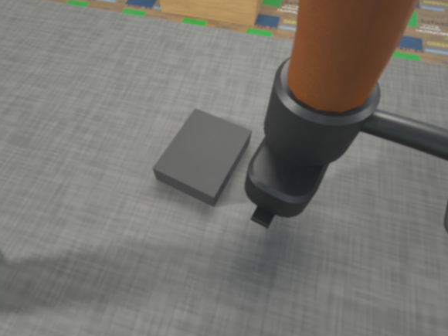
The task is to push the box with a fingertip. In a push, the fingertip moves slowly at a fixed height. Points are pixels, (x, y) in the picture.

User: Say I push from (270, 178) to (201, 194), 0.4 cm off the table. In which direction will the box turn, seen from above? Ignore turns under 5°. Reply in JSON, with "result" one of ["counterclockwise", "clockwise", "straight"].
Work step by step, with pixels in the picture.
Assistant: In the picture, it goes mostly left.
The center of mass is at (204, 155).
The push's line passes below the center of mass.
Pushing left, below the center of mass, turns it clockwise.
Answer: {"result": "clockwise"}
